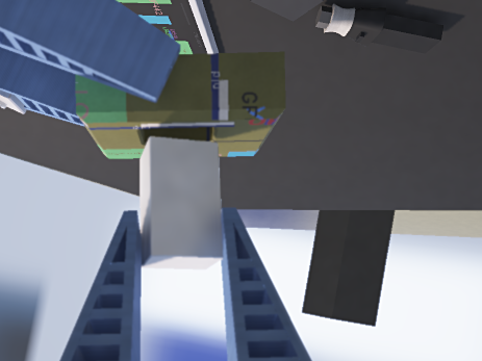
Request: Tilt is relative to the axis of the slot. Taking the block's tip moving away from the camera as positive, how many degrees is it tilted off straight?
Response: 12°
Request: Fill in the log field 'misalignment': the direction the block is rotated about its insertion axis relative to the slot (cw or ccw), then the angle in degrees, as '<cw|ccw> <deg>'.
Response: cw 15
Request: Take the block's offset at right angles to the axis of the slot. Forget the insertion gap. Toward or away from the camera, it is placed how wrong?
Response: Too much toward the camera
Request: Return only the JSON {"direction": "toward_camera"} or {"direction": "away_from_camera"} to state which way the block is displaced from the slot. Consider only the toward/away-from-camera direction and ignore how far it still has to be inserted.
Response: {"direction": "toward_camera"}
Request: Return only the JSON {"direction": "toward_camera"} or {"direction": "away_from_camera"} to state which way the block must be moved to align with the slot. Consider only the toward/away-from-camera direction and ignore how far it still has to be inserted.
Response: {"direction": "away_from_camera"}
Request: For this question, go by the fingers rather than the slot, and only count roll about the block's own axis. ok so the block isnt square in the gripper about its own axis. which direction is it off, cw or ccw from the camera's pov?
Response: cw
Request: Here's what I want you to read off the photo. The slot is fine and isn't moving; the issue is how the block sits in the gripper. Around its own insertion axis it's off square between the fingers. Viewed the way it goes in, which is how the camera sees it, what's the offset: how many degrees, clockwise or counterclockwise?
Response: 15 degrees clockwise
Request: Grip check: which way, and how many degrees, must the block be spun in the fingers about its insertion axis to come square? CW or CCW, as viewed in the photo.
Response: CCW 15°
